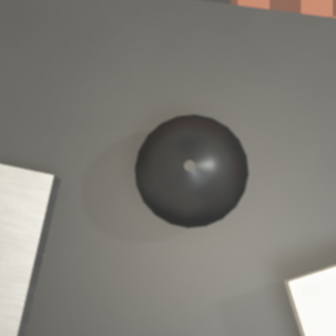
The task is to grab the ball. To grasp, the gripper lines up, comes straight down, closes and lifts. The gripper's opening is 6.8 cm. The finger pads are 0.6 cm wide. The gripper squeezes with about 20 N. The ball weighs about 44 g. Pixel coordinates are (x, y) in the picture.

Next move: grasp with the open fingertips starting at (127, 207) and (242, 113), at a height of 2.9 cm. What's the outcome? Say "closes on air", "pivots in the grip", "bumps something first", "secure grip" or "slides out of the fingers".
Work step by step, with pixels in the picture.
Way in: clear.
The fingers overlap it by 2.3 cm from their tips.
Width at the pads: 5.0 cm
Once gripped, the pads press on it about 10° from head-on.
Weight: about 44 g
Center of mass: (191, 171), 0.5 cm horizontally from the middle of where it's gripped
The pads can hold that.
Answer: secure grip
